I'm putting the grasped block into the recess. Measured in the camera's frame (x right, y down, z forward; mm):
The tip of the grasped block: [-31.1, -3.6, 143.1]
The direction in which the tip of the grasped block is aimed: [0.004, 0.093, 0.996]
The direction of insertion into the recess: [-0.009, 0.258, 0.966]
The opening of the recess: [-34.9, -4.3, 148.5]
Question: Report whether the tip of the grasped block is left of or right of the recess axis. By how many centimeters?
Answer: 0.4 cm right
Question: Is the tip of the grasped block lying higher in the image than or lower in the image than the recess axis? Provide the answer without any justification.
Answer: Lower
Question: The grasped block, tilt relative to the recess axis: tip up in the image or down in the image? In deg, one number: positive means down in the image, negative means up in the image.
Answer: -10
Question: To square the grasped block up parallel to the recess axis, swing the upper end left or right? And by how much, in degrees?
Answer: 1° right
